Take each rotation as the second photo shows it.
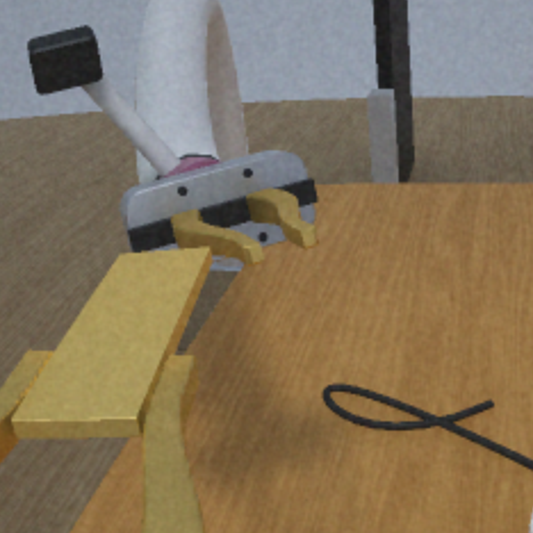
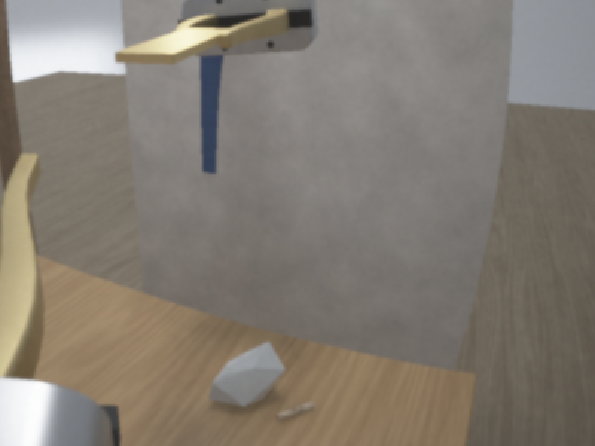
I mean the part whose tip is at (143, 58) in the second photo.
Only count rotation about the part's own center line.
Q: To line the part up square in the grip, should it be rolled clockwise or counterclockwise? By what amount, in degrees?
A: Counterclockwise, 5°
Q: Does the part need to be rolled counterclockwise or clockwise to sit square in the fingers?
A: Counterclockwise
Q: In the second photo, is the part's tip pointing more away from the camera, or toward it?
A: Toward
